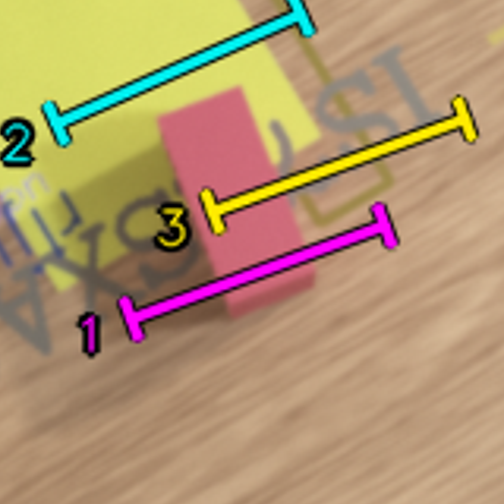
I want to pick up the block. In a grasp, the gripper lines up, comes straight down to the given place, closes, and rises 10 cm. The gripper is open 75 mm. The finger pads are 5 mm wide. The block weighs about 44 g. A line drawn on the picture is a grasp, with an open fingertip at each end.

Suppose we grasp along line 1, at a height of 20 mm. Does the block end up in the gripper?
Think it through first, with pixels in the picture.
Open fingertips: (131, 319) and (384, 225)
Way in: clear.
The fingers overlap it by 15 mm from their tips.
Width at the pads: 24 mm
Once gripped, the pads press on it head-on.
Weight: about 44 g
Center of mass: (236, 203), 20 mm horizontally from the middle of where it's gripped
The pads can hold that.
Answer: Yes
